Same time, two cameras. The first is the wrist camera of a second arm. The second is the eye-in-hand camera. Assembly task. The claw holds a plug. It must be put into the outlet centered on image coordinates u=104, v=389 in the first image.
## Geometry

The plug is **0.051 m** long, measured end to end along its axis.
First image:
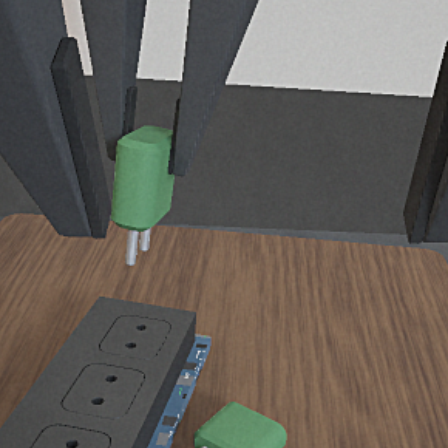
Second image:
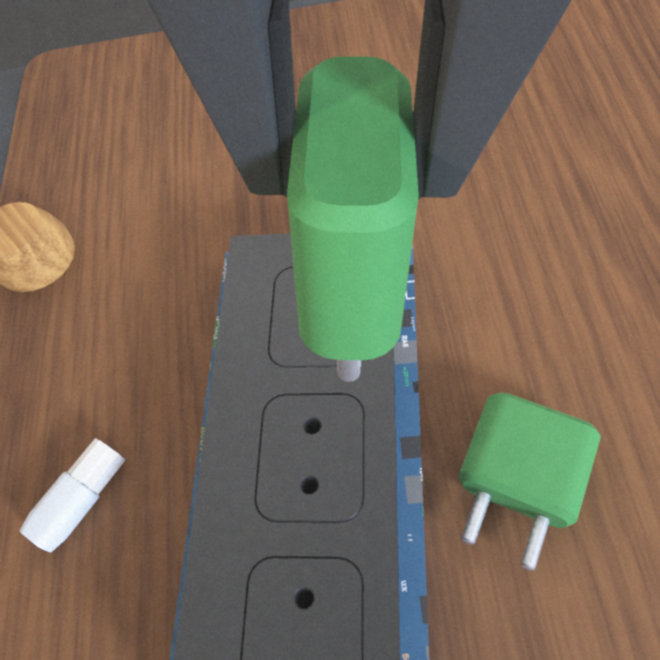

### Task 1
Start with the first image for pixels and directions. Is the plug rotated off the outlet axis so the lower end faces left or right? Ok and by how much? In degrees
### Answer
Left, 7°
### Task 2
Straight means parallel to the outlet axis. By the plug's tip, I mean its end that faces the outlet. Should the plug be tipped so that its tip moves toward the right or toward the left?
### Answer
Its tip should move toward the right.
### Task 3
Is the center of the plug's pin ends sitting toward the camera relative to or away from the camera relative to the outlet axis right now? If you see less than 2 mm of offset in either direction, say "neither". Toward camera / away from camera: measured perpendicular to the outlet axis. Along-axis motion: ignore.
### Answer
Toward
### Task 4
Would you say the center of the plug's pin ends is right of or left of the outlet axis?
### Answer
Right
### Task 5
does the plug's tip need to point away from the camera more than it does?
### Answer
yes
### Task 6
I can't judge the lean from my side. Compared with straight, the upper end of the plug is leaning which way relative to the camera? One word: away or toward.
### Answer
away
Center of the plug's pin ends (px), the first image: (136, 256)
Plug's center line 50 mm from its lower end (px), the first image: (150, 135)
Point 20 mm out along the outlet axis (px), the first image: (102, 356)
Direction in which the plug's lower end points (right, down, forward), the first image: [-0.18, 0.84, 0.50]
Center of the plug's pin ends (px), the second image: (349, 333)
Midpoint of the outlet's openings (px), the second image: (310, 454)
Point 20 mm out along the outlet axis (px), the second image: (301, 431)
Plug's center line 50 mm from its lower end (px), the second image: (354, 125)
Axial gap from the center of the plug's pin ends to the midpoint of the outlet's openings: 76.1 mm
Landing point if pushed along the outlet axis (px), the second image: (369, 454)
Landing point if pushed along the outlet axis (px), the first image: (139, 395)
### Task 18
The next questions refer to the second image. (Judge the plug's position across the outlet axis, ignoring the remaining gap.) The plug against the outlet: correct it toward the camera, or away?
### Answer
away
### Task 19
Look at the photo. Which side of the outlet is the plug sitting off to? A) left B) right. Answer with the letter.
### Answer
B
